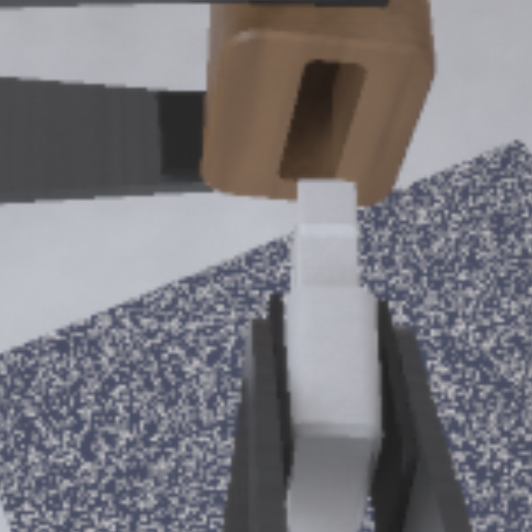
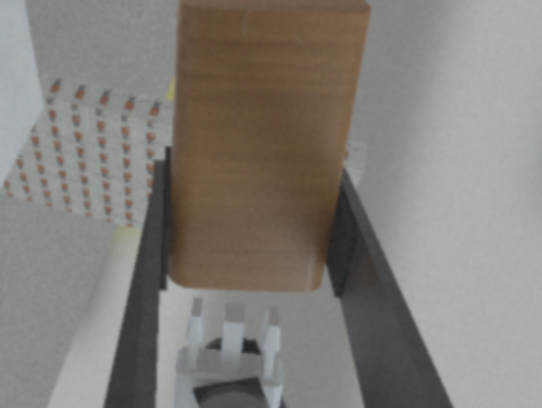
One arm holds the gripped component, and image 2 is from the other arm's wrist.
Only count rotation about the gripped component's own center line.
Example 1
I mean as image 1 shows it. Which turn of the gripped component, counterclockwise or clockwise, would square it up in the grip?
clockwise
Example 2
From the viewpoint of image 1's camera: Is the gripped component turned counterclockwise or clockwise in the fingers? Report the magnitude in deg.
counterclockwise, 3 degrees
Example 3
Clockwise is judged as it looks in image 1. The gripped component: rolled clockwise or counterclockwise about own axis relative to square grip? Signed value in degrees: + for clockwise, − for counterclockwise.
-3
